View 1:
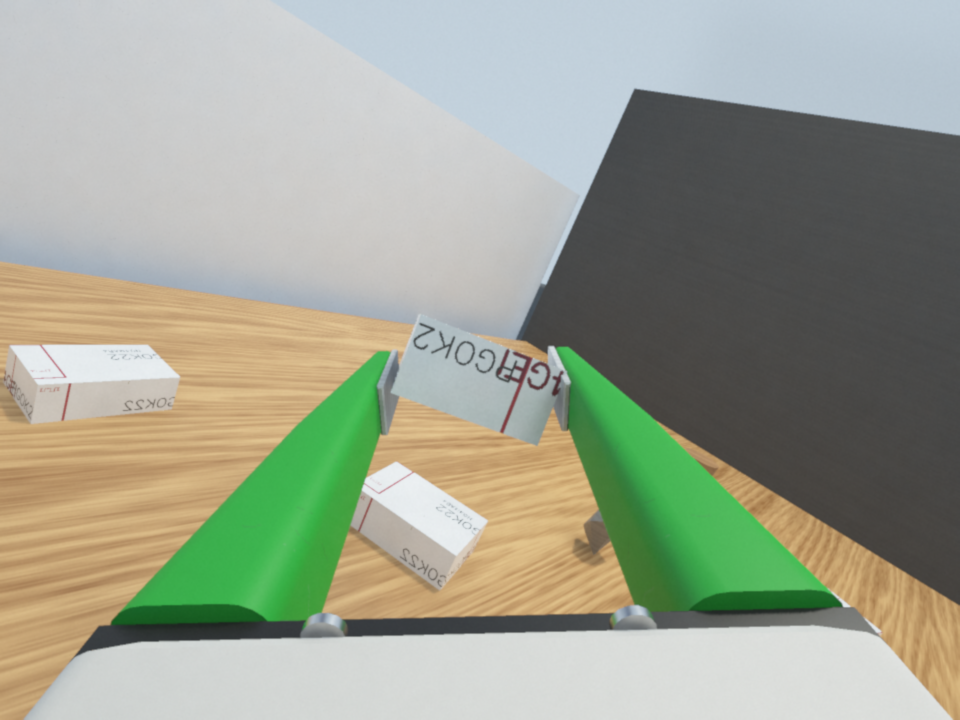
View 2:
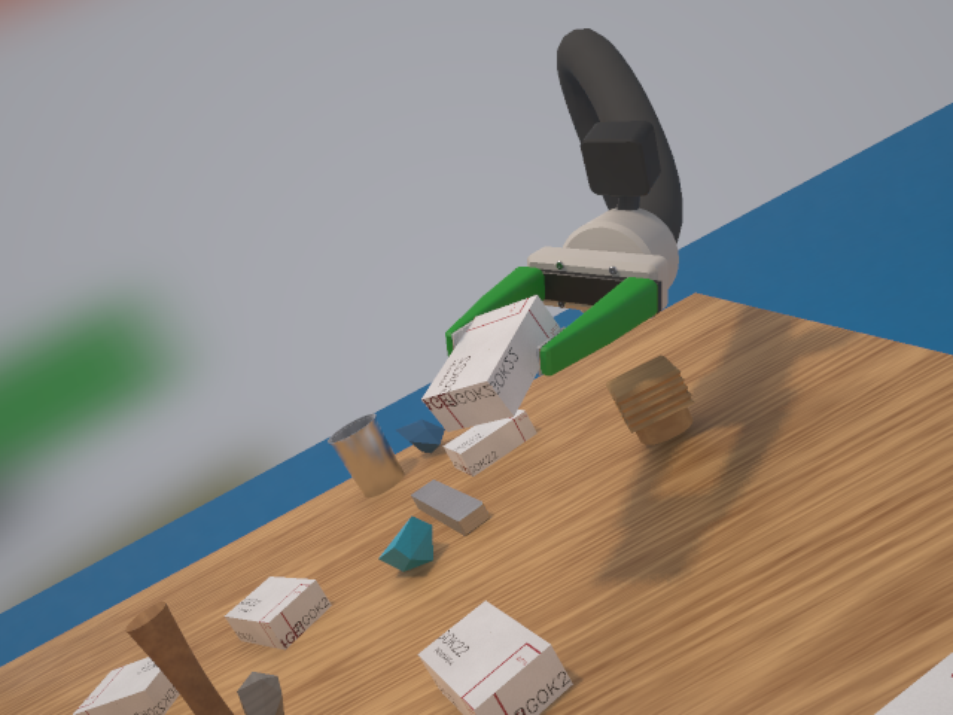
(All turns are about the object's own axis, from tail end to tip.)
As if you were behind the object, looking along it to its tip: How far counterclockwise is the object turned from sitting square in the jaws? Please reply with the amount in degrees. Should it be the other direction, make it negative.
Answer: -23
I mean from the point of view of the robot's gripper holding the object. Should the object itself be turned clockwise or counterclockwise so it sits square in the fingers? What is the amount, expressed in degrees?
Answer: counterclockwise, 23°
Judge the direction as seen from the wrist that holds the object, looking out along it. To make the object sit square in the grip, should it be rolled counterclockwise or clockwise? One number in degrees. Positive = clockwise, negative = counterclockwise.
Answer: -23
